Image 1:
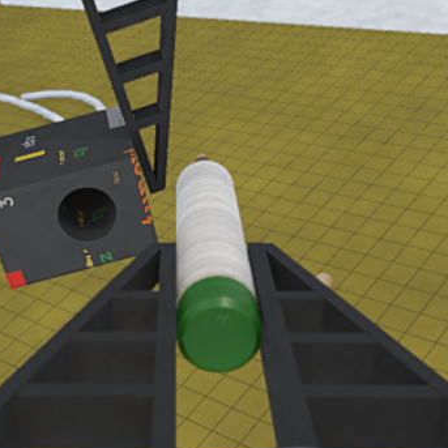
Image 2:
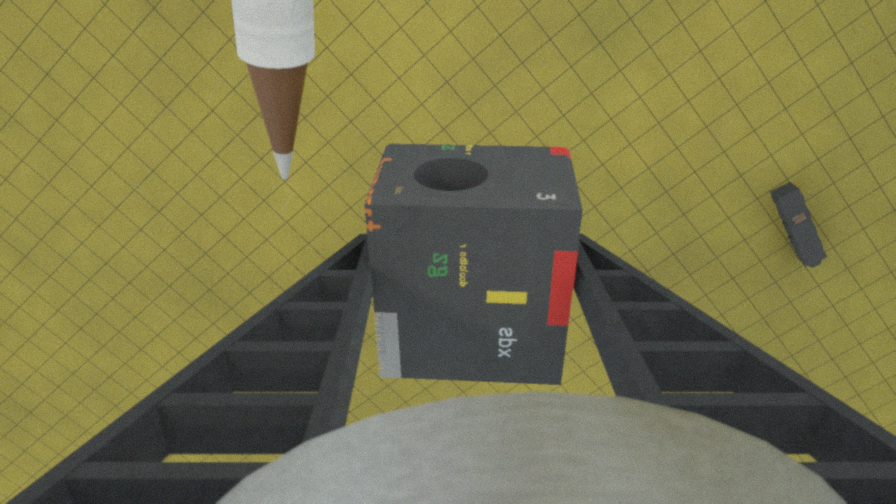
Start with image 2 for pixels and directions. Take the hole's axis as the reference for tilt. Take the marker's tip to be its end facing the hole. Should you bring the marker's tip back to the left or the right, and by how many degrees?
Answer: The right, 6°
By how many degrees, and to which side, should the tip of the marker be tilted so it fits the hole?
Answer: 6° to the right
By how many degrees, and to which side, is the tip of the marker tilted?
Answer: 6° to the left
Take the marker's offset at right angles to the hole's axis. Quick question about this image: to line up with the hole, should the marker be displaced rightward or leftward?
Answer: It should be displaced rightward.
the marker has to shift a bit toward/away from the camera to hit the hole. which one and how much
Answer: away, 2 mm
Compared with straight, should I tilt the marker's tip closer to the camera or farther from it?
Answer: Closer to the camera.
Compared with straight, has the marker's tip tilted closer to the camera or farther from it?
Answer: Farther from the camera.
